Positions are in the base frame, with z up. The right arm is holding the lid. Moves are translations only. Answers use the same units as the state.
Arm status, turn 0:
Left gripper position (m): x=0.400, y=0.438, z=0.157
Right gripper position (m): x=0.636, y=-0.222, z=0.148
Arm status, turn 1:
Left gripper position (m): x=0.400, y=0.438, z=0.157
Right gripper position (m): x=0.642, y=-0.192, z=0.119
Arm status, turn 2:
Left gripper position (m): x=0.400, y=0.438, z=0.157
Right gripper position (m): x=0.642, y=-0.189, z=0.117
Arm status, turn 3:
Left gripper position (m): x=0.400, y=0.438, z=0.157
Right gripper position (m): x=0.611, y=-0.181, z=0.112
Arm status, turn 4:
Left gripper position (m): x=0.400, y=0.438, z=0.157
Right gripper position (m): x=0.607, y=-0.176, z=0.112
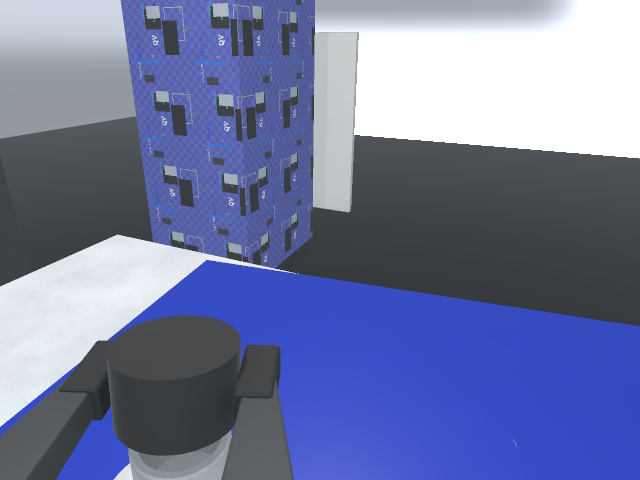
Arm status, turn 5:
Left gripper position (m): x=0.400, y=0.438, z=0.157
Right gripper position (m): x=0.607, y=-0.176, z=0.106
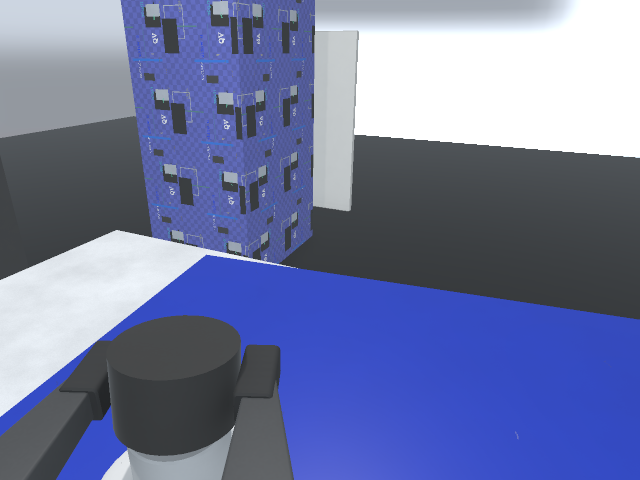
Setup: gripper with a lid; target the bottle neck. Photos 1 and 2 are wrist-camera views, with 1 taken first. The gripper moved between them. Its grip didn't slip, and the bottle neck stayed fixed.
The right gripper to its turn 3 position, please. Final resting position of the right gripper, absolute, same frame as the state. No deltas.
x=0.611, y=-0.181, z=0.112
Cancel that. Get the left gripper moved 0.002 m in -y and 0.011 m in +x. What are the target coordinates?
x=0.411, y=0.436, z=0.157
